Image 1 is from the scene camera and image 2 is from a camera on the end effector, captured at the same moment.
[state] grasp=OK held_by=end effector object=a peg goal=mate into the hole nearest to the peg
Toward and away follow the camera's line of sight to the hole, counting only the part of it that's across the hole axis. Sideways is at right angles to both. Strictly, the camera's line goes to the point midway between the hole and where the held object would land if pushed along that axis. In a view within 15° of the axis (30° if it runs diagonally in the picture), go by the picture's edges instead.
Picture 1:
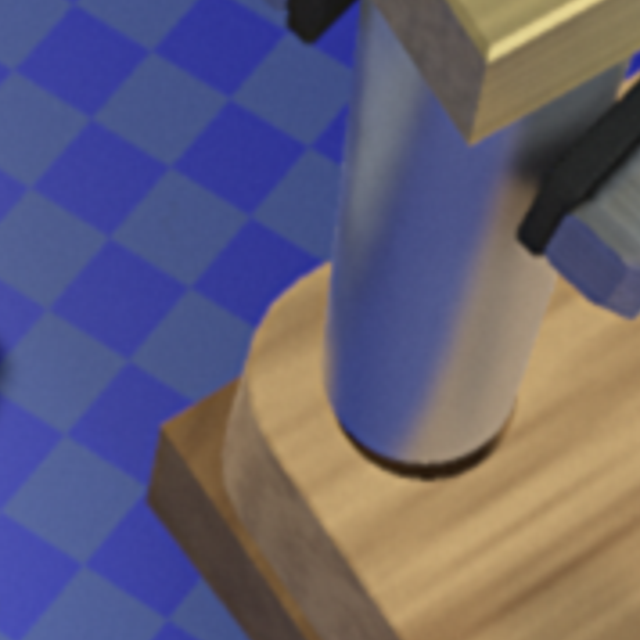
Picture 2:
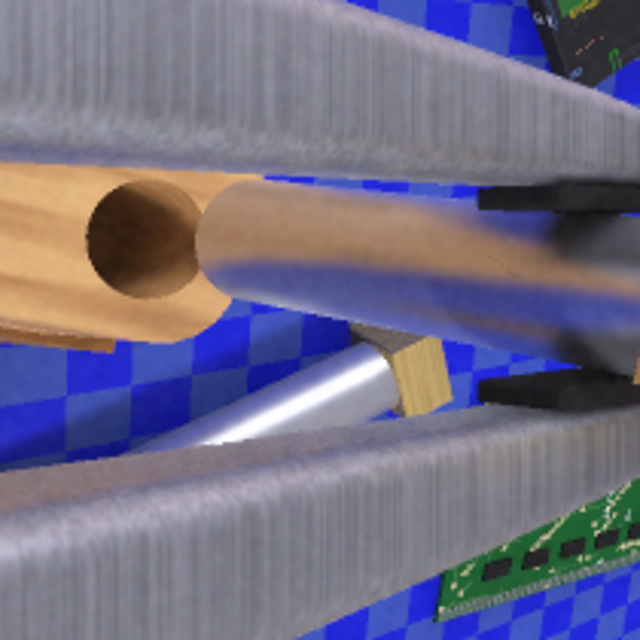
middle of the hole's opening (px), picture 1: (423, 388)
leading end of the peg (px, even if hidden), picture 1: (419, 373)
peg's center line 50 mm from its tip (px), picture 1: (468, 155)
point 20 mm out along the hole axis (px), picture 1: (455, 332)
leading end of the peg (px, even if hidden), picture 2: (247, 238)
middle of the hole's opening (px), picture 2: (149, 239)
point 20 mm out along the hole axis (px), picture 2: (227, 239)
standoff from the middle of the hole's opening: 18 mm
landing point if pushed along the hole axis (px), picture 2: (178, 239)
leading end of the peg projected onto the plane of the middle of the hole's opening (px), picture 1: (393, 421)
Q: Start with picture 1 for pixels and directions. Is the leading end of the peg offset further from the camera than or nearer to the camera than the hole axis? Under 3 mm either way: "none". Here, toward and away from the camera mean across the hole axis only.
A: nearer
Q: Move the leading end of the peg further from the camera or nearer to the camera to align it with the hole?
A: further
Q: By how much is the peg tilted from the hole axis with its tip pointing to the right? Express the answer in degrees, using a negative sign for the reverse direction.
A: 5
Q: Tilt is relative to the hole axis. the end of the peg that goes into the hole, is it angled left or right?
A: right
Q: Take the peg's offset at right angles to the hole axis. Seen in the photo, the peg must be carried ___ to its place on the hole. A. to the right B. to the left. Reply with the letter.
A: A
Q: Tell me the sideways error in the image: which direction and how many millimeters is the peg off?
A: Left, 1 mm
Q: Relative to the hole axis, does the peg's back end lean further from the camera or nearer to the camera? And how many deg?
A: further, 1 degree
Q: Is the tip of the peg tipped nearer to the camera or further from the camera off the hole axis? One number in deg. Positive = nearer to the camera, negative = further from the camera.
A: 1
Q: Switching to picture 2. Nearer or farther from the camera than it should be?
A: farther
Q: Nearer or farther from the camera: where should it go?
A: nearer
